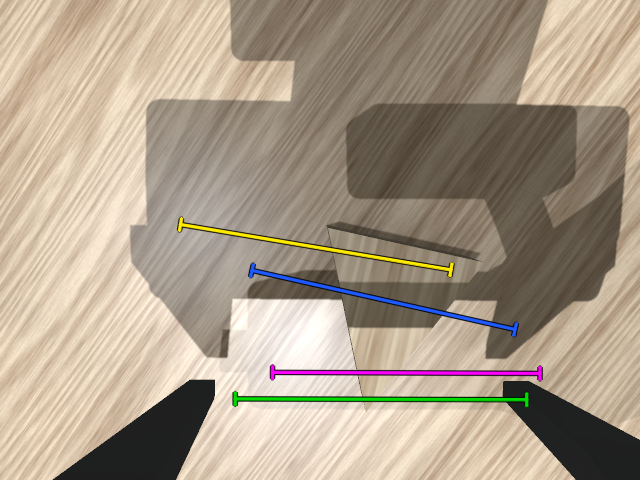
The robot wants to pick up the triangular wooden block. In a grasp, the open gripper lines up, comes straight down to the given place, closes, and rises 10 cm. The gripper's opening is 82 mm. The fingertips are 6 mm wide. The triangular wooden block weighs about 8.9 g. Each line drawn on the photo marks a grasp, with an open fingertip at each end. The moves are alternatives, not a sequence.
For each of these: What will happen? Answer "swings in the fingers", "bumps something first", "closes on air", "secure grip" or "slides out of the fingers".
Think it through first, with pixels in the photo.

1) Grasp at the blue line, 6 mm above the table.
Open fingertips: [252, 270] and [515, 329]
Way in: clear.
The fingers overlap it by 8 mm from their tips.
Width at the pads: 30 mm
Once gripped, the pads press on it about 25° from head-on.
Weight: about 8.9 g
Center of mass: [388, 296], 1 mm horizontally from the middle of where it's gripped
The pads can hold that.
Answer: secure grip

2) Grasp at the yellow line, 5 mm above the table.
Open fingertips: [180, 224] and [450, 269]
Way in: a finger hits the triangular wooden block at [476, 271].
Answer: bumps something first
